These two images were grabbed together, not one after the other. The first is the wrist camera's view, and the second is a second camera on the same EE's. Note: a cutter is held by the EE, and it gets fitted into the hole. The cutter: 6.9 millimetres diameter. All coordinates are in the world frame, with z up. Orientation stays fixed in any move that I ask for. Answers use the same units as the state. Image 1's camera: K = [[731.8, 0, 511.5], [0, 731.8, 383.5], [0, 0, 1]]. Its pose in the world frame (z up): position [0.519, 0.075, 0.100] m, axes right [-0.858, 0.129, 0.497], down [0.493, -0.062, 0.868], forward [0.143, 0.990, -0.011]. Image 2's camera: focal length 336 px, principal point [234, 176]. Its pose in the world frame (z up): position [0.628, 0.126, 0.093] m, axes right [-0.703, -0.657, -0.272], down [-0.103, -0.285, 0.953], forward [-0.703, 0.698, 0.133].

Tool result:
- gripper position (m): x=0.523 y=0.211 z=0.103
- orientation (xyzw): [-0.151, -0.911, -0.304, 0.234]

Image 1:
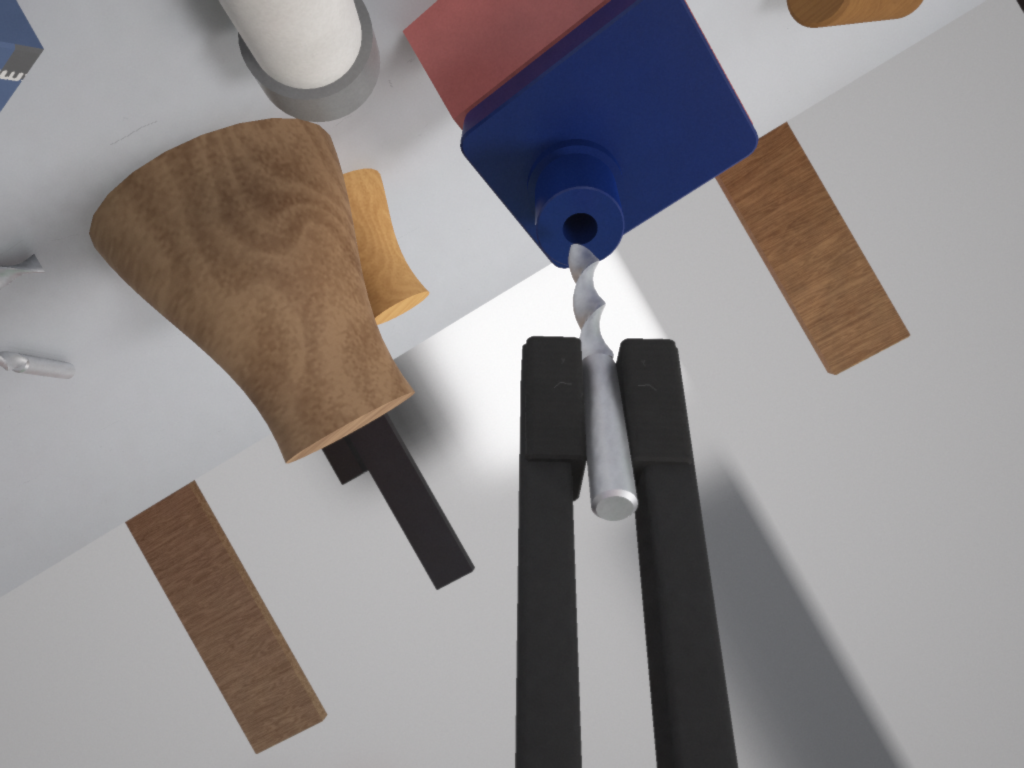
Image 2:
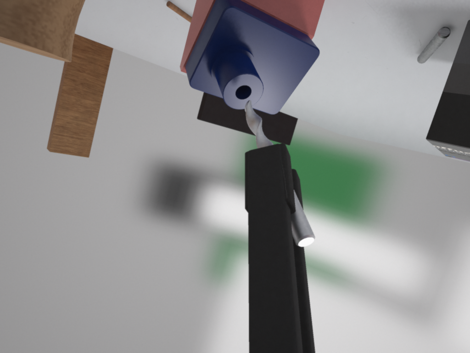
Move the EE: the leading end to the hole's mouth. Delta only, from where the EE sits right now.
x=-0.003 y=0.008 z=-0.006
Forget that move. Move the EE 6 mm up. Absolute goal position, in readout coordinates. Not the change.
x=0.523 y=0.211 z=0.109
